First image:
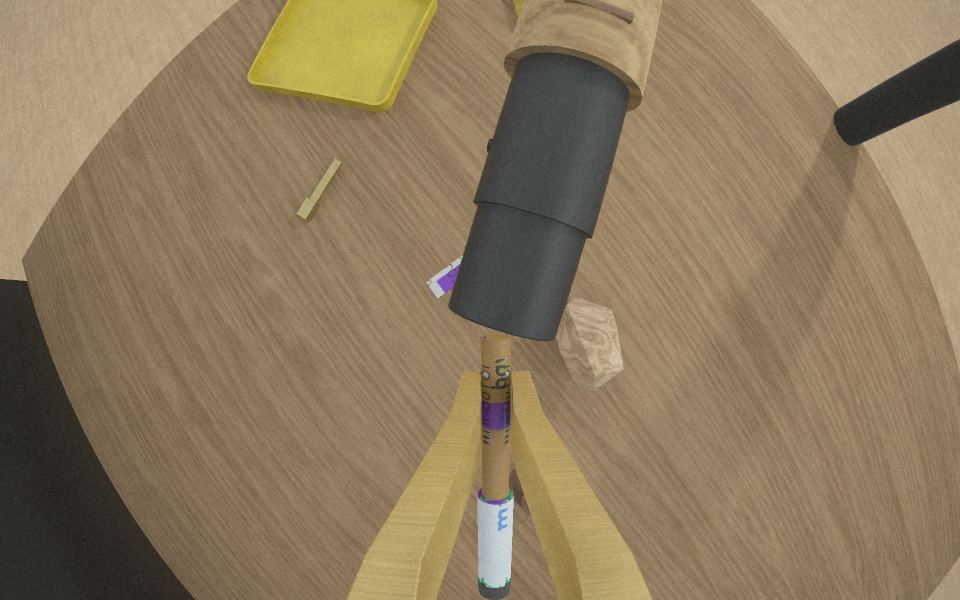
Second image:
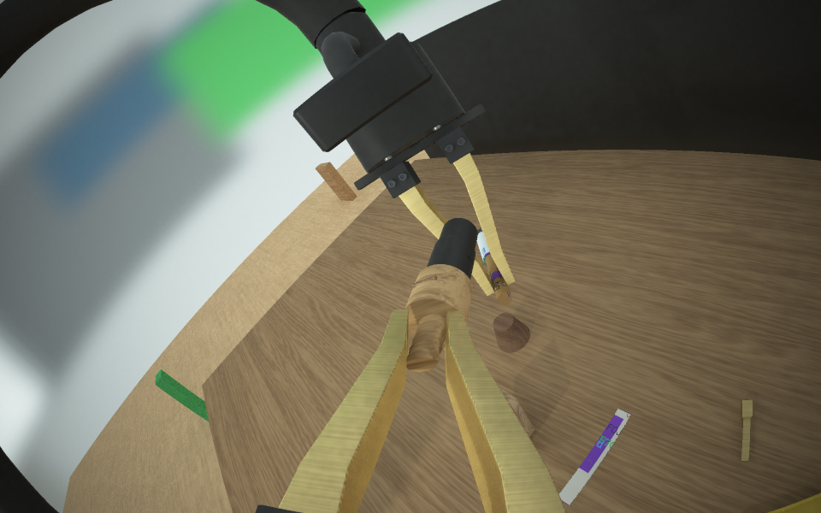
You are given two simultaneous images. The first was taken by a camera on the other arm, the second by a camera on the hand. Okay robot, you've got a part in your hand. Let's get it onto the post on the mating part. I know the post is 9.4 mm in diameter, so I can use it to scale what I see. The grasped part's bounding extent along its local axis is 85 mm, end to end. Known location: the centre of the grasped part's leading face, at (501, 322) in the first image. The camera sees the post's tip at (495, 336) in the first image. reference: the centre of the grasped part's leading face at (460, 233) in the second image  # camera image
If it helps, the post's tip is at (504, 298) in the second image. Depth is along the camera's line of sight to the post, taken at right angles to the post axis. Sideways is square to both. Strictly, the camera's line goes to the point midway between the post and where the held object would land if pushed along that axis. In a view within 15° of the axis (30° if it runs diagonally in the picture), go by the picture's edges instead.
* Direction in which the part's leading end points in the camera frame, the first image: [-0.29, 0.95, 0.11]
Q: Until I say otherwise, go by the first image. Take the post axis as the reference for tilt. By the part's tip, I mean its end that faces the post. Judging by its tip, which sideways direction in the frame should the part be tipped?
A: Right
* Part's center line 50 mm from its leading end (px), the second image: (441, 297)
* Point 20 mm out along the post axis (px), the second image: (510, 316)
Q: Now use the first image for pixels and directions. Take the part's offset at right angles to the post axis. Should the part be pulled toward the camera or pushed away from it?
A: pushed
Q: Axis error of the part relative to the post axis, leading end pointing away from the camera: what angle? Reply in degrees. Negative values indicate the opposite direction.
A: -4.0
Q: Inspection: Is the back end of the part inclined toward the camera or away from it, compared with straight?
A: The back end is inclined 4.0° away from the camera.
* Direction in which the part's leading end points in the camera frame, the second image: [0.27, -0.58, 0.77]
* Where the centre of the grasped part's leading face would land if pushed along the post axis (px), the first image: (501, 421)
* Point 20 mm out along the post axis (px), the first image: (495, 272)
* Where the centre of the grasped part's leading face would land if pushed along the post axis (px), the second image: (457, 221)
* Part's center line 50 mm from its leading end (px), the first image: (581, 51)
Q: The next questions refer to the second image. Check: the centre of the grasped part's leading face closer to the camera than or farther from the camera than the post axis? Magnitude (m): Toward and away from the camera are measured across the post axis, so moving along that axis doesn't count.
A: Closer, 0.0582 m
